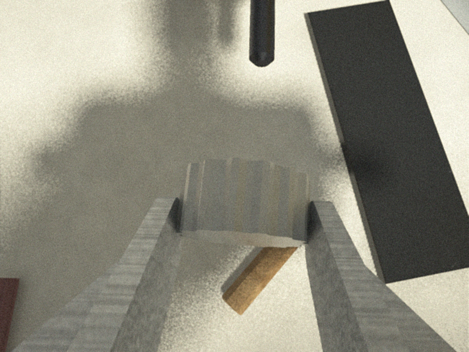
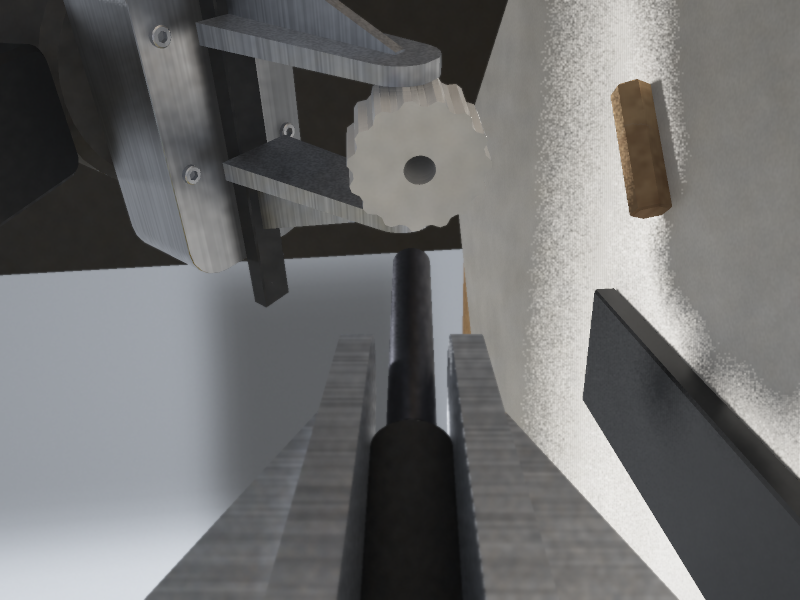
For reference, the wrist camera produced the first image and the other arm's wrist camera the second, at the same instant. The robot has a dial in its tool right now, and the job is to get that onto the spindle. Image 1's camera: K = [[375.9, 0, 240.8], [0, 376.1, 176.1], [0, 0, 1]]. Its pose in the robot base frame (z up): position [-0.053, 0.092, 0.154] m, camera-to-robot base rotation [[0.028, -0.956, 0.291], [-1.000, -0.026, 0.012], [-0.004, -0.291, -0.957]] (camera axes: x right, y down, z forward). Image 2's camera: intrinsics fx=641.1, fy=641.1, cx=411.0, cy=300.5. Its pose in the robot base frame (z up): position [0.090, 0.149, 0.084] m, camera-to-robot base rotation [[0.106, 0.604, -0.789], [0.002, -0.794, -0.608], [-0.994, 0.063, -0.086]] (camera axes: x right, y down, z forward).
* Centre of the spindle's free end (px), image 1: (261, 63)
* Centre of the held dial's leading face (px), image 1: (246, 178)
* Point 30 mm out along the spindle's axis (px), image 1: (259, 186)
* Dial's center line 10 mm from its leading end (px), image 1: (243, 220)
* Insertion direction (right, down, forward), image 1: [0.03, -0.98, 0.19]
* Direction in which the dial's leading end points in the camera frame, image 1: [0.08, -0.96, 0.26]
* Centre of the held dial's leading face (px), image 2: (419, 170)
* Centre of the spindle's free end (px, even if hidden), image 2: (411, 259)
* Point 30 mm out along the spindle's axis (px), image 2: (411, 178)
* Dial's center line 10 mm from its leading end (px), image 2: (415, 147)
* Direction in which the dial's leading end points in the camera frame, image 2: [0.08, 0.65, -0.76]
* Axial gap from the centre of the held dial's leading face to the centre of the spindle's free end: 2.79 cm
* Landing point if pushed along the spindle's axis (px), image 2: (421, 244)
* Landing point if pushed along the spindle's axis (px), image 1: (249, 66)
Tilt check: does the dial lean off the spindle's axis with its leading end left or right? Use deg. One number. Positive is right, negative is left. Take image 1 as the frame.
3
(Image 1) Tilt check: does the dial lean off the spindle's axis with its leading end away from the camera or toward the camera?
Away
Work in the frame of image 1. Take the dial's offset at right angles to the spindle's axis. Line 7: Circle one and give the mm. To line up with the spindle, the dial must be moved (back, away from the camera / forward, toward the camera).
Forward, toward the camera, 1.6 mm
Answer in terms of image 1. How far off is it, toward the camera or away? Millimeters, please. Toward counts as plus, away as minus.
-1.6 mm
